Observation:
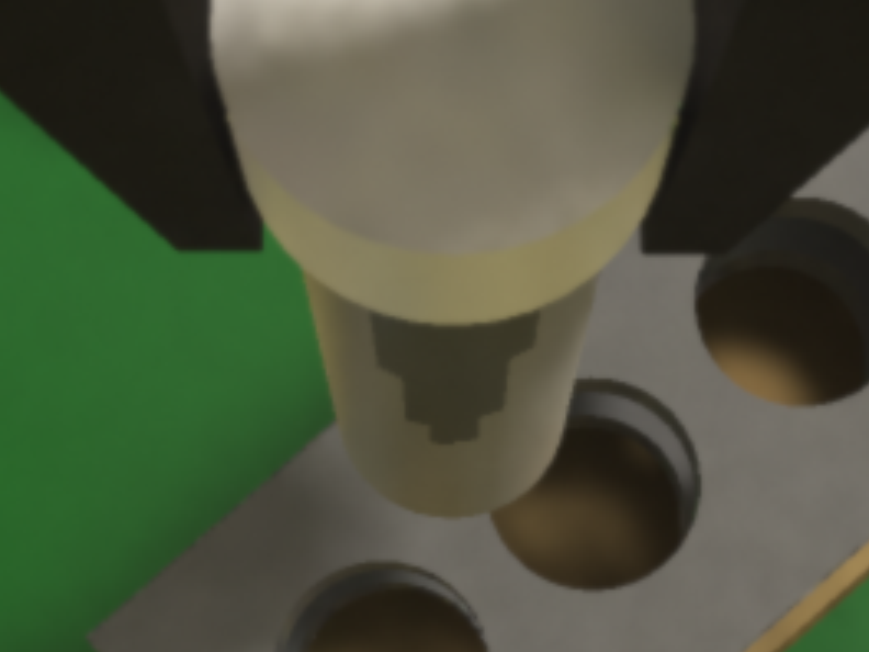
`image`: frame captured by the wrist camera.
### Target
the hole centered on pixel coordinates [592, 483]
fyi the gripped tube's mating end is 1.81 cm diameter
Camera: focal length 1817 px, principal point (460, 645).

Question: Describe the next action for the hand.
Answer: Swing the gripped tube's rear end 2 degrees left and 3 degrees down in the image, pivoting on its leading end. Move the gripped tube 12 mm right and 3 mm down in the image. Then guide it straight in.

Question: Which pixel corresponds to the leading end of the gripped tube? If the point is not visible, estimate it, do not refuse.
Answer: (451, 409)

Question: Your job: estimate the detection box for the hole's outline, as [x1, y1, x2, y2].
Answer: [485, 378, 700, 590]

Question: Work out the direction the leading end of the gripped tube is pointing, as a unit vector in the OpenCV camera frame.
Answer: [-0.01, 0.14, 0.99]

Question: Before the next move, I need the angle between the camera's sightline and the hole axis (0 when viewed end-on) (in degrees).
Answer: 10 degrees

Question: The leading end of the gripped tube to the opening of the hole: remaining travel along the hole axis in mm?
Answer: Hard to tell when looking along the axis: roughly 15 to 32 mm. A side view would settle it.

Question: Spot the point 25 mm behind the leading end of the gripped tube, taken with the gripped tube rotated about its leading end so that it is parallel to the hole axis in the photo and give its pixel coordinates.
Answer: (437, 327)

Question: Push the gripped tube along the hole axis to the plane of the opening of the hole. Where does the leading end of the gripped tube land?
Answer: (458, 455)
